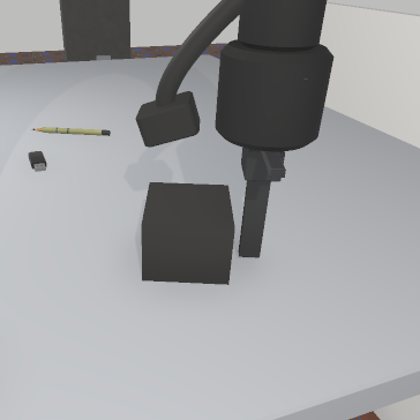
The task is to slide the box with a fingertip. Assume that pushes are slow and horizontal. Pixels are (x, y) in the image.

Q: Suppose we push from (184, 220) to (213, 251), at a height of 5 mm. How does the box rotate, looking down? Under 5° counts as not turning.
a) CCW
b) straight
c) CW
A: c
